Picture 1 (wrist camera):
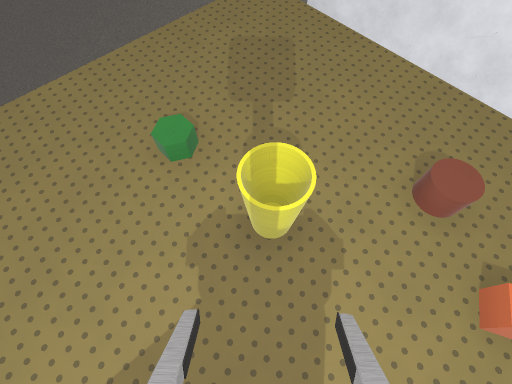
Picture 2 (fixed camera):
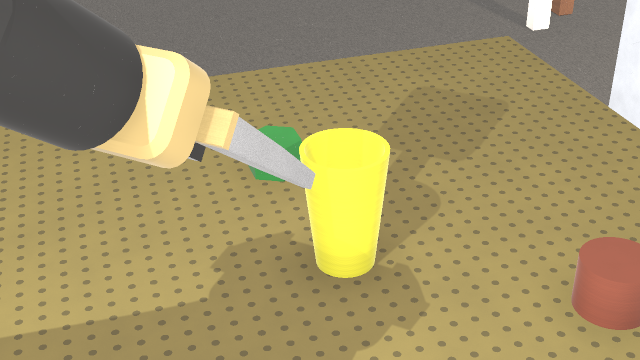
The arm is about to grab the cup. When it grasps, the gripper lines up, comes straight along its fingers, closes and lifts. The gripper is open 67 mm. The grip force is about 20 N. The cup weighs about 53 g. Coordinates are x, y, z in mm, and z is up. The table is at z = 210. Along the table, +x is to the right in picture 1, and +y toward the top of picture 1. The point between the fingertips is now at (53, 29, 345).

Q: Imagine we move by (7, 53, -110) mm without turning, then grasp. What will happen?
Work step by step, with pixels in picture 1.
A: Open fingertips: (234, 261) and (306, 263)
Their height above the table: 25 mm
Way in: clear.
Between the pads: nothing. They close 36 mm to the side of it.
Answer: The fingers miss it, and close on air.
